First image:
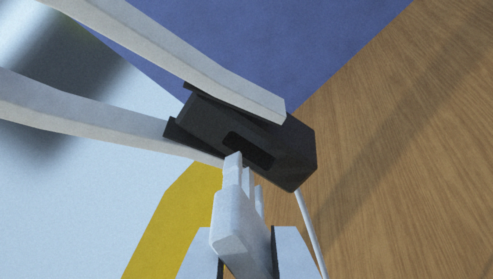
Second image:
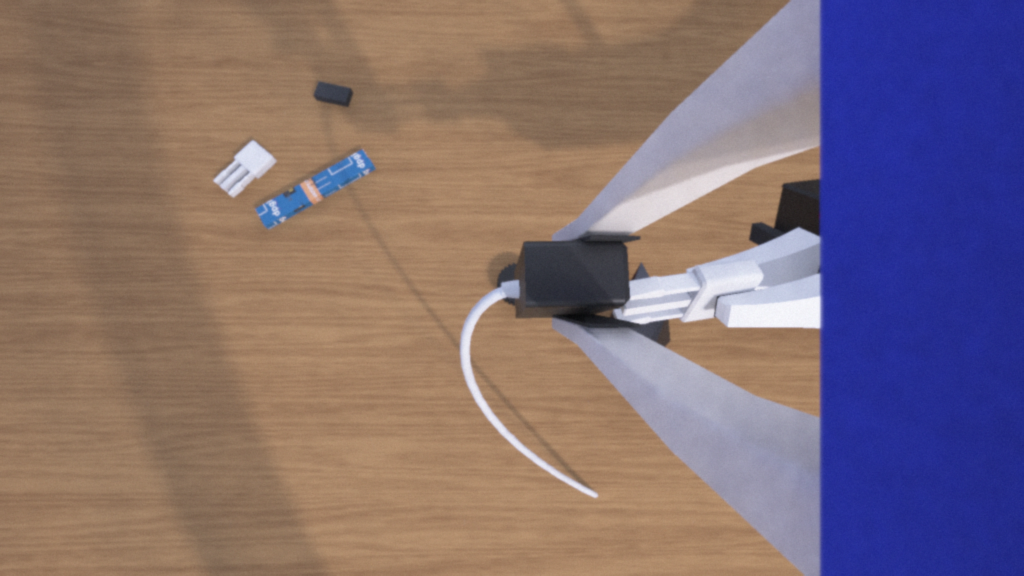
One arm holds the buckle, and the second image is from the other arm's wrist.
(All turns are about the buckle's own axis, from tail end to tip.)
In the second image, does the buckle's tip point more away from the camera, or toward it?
Toward

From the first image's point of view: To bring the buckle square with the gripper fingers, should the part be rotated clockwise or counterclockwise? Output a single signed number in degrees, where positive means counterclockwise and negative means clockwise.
-27

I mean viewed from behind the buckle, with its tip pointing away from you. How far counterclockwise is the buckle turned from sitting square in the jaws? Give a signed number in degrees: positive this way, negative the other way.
+27

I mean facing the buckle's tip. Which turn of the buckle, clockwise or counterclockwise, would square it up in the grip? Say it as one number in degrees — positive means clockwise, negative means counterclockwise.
-27

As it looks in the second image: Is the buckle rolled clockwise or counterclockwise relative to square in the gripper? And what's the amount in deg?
Clockwise, 27°
